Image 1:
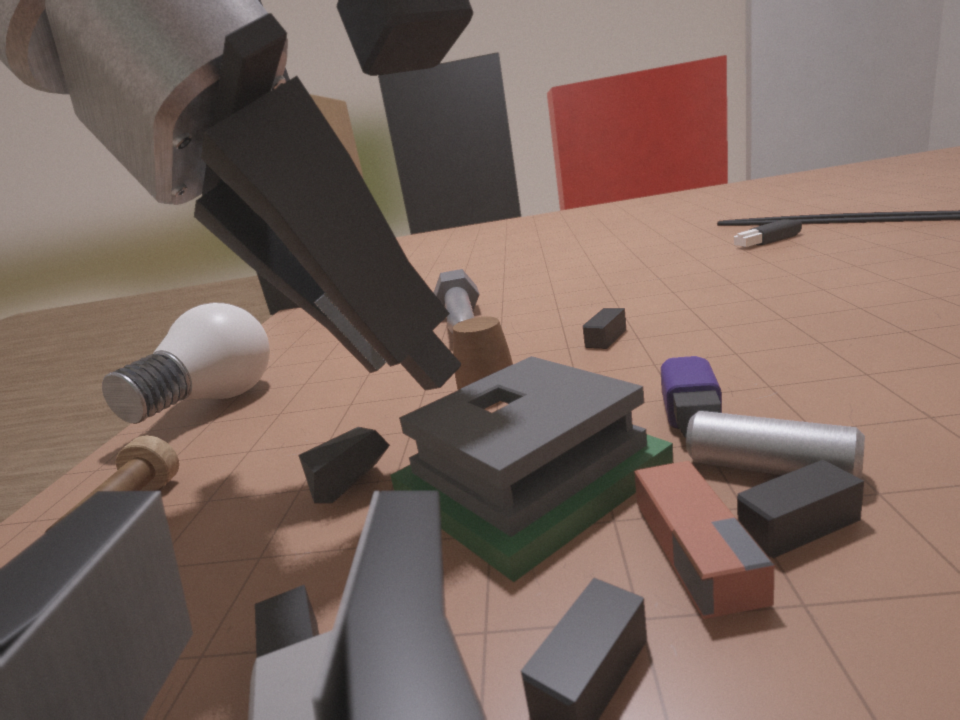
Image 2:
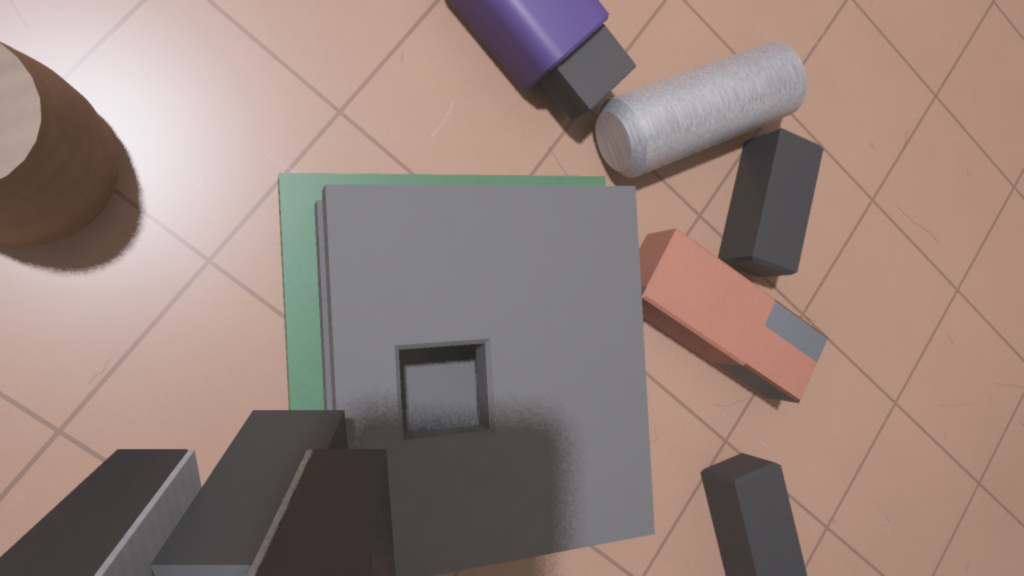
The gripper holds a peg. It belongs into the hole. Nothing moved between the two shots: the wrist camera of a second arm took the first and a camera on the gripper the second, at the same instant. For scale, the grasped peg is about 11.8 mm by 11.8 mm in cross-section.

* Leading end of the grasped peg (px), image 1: [444, 378]
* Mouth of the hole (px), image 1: [495, 397]
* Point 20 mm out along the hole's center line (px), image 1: [485, 338]
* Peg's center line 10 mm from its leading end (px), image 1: [424, 356]
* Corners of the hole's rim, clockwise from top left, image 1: [466, 400], [497, 385], [524, 394], [492, 411]
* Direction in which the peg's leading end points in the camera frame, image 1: [0.63, 0.74, 0.24]
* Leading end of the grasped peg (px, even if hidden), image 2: [305, 445]
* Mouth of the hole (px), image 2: [446, 391]
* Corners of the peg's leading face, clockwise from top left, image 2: [261, 412], [340, 412], [346, 477], [271, 477]
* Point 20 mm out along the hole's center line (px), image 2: [487, 408]
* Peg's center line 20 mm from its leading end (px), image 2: [253, 551]
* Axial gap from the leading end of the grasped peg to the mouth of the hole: 4 mm
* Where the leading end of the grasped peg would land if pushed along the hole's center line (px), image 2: [303, 440]
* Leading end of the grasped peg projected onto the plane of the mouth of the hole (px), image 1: [446, 388]

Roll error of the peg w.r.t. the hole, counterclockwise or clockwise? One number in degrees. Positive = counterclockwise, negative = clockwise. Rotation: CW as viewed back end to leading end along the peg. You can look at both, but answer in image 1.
0.8

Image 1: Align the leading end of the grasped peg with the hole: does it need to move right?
Yes

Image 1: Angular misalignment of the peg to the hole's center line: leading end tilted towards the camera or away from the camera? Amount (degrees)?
Towards, 5.4 deg

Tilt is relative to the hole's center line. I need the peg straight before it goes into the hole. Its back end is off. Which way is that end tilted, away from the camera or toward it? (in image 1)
Away from the camera.

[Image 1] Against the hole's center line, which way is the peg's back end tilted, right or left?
Left

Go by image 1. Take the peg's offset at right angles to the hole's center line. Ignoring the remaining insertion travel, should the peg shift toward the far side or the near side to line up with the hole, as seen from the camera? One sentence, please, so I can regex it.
It should shift toward the near side.

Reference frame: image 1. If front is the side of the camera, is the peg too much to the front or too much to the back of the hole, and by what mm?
Too much to the back, 15 mm.
